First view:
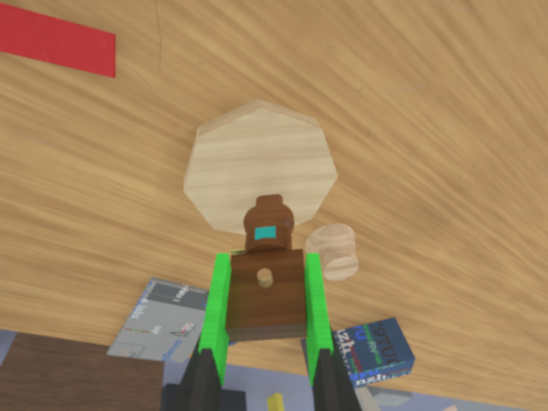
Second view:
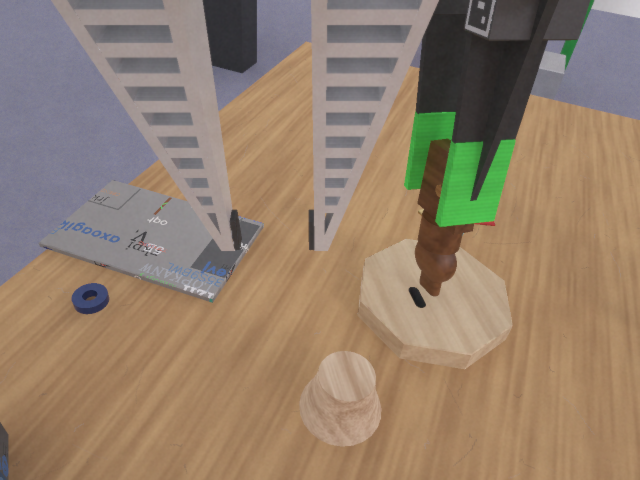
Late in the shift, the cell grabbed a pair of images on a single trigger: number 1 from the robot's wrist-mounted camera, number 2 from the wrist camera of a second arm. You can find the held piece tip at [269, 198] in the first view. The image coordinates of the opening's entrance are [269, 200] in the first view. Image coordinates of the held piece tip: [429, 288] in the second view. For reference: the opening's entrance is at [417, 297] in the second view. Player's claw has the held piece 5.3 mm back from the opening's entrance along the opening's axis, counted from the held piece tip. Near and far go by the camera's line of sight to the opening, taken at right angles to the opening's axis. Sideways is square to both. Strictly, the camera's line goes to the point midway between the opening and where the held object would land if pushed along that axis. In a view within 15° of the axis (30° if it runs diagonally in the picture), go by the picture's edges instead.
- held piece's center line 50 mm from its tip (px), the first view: [268, 272]
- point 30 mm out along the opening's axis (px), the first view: [277, 238]
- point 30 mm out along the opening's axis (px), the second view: [430, 255]
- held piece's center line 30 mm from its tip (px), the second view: [438, 240]
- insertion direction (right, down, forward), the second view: [-0.08, 0.75, 0.66]
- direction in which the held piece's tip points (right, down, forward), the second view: [-0.05, 0.84, 0.54]
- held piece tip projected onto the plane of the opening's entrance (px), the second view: [426, 295]
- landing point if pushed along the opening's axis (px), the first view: [268, 192]
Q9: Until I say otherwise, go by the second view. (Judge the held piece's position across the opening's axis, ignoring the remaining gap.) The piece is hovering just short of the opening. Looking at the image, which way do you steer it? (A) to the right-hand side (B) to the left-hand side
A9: B
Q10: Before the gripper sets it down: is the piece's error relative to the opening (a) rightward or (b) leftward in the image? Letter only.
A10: a
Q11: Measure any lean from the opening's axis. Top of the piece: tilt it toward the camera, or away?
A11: Toward
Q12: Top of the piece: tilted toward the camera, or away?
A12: Away
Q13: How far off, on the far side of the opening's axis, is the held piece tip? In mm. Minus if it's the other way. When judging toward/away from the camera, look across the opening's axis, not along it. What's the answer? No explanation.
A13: 3.8
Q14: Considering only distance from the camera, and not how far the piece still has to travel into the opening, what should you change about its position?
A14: Move it closer to the camera
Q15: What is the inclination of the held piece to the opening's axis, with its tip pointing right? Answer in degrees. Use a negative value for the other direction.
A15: 5.1
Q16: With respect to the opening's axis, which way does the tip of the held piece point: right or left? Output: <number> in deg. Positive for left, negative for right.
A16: -5.1
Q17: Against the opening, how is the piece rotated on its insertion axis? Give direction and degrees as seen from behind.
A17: Anticlockwise 7.6°
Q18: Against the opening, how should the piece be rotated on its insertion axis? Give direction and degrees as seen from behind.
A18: Clockwise 7.6°
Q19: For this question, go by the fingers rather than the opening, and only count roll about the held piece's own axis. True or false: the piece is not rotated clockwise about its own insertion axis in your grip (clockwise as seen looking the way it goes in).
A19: True
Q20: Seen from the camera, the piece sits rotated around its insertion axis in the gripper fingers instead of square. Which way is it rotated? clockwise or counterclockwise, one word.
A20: counterclockwise
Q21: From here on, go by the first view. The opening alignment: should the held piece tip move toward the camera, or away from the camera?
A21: away
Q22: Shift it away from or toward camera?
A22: Away
